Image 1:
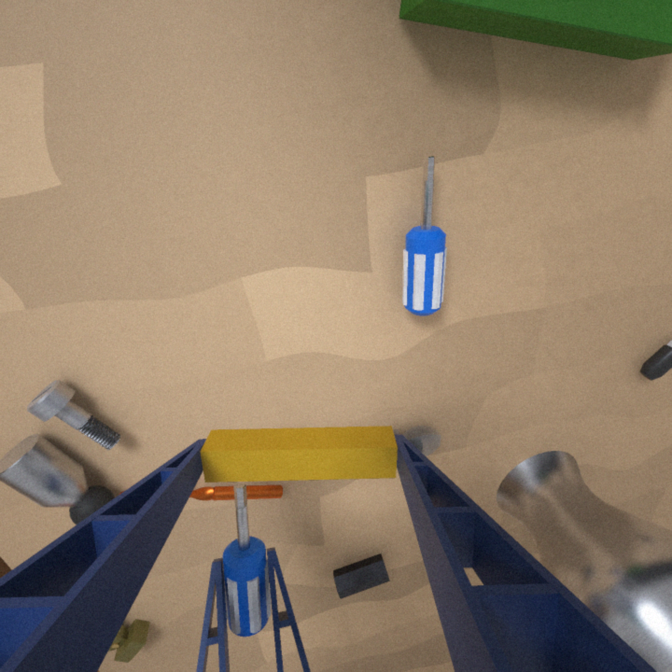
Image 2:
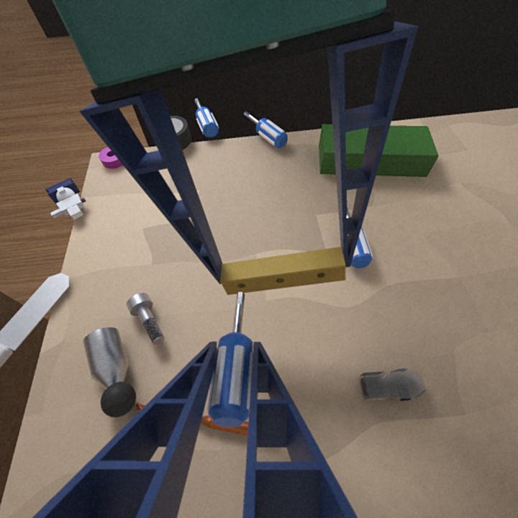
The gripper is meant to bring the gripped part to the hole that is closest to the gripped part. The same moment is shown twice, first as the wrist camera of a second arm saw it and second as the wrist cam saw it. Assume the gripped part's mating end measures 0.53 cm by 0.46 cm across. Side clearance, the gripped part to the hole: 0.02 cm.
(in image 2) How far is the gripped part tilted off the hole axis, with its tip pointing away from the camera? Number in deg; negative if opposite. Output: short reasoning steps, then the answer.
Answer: If it were straight, the gripped part would be seen about 56° from end-on
It's seen about 52° from end-on
Its rear end leans 56 - 52 = 4° toward the camera, so its tip points away from the camera
=> 4

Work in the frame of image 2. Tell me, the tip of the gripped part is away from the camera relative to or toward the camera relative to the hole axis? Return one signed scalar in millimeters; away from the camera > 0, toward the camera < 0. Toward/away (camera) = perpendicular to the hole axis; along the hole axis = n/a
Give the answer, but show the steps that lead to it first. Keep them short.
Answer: Image 2: tip at (240, 293), hole at (241, 285)
Image 1: tip at (239, 485), hole at (238, 473)
Let g be the gap along the axis, d the offset away from image 2's camera, and s the offset to the right in image 2
s ≈ 0.0 mm
In image 2 it looks 5.3 mm out along the axis: 0.82 g + 0.57 d = 5.3
In image 1 it looks 5.1 mm out along the axis: 0.79 g - 0.61 d = 5.1
Solving: g = 6.5 mm, d = 0.0 mm
=> 0.0

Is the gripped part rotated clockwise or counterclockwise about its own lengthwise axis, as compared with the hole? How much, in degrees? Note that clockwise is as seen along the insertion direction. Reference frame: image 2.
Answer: Hard to tell from this view: probably between 15° clockwise and 15° counterclockwise. I'd look again from closer, or from another side.

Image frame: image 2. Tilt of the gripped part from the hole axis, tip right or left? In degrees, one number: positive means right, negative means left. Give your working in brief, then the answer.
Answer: Tip at (240, 293)
50 mm back along its center line: (233, 368)
If it were straight, that would be at (237, 371)
The difference has a component of 4.1 px left
At about 1.87 px/mm, that's 4.1 / 1.87 = 2.2 mm
Its rear end leans asin(2.2 / 50) = 3° that way, so its tip points right
=> 3
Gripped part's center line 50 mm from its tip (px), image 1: (246, 577)
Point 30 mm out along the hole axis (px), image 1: (245, 526)
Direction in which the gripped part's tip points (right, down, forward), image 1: [0.00, -0.97, -0.25]
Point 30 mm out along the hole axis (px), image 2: (239, 326)
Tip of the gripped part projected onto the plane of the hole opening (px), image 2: (241, 285)
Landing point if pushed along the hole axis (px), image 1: (238, 473)
